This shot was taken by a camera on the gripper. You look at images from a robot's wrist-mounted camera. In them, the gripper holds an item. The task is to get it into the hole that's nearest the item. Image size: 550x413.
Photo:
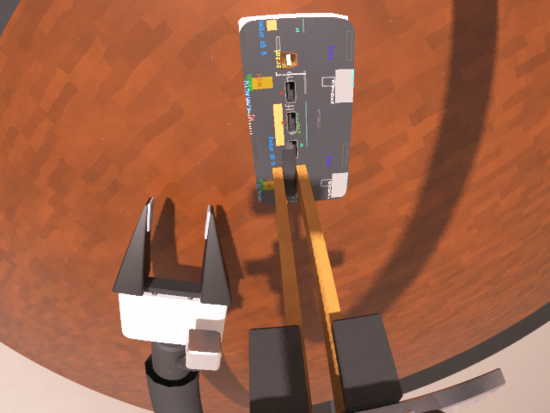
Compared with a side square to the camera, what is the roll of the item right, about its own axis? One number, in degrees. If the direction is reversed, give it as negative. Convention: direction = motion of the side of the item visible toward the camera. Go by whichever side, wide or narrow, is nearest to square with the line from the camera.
-3
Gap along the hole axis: 2 mm

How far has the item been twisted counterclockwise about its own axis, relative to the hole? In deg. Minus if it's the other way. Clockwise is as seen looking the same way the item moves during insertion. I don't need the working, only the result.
+2
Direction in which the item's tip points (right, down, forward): [0.03, -0.68, 0.73]
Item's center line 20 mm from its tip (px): (289, 168)
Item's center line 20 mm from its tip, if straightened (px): (292, 166)
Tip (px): (289, 150)
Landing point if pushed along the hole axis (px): (288, 148)

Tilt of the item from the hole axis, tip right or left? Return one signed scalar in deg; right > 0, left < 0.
+5

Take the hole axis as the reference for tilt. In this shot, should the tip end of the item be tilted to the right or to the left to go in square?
It should be tilted to the left.
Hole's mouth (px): (293, 149)

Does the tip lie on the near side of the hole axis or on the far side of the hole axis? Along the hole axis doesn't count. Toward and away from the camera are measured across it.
Near side
